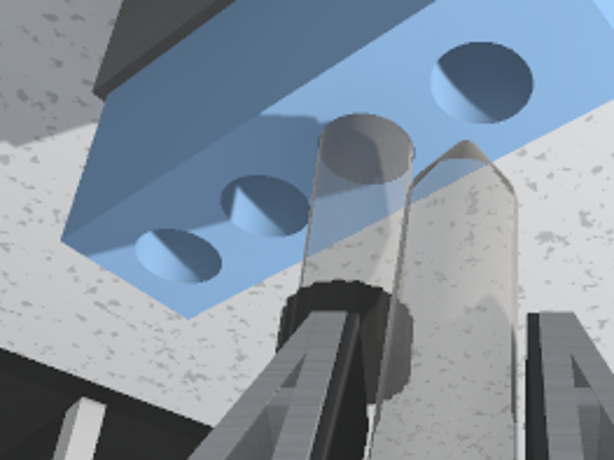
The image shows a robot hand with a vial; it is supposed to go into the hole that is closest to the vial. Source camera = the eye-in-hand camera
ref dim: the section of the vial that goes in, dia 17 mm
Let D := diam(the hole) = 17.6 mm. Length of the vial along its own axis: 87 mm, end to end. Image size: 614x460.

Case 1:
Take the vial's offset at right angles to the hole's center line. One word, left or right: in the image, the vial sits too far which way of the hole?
left
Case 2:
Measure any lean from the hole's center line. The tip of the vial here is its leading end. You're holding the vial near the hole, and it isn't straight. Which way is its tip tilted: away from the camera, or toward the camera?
away
